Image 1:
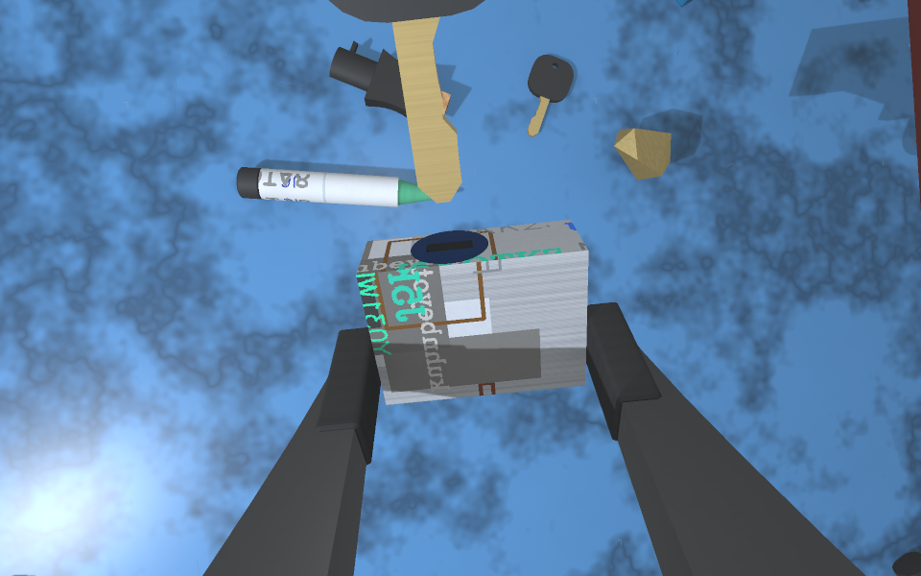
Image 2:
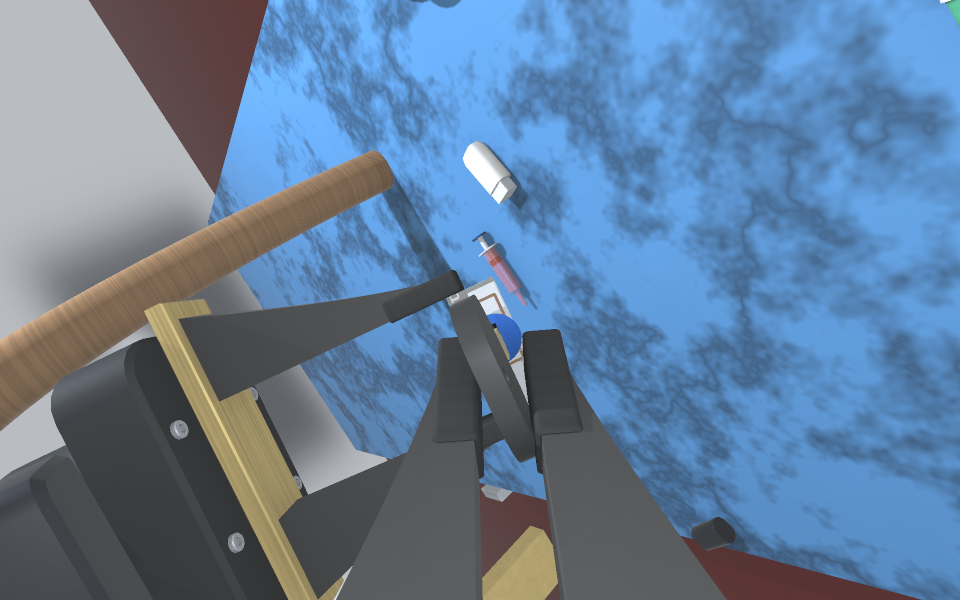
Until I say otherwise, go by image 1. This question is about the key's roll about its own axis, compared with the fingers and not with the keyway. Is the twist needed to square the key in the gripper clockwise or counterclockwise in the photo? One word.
clockwise

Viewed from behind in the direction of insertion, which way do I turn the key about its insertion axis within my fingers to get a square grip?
Clockwise

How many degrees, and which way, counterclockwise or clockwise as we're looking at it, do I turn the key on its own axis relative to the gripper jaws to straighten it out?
20 degrees clockwise

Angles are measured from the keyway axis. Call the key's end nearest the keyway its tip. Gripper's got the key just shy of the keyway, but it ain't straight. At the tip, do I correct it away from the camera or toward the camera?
Toward

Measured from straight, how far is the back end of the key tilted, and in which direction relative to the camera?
5°, toward the camera
